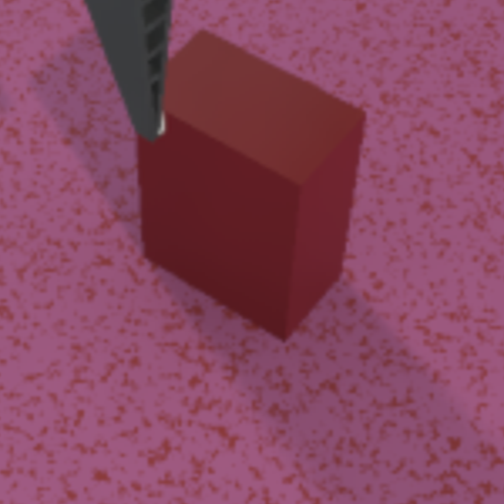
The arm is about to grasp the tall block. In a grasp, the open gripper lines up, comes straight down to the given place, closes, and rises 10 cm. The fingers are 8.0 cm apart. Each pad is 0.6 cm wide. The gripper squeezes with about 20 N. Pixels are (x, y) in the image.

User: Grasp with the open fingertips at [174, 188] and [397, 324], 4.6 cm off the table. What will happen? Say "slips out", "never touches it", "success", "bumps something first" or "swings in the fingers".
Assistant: bumps something first
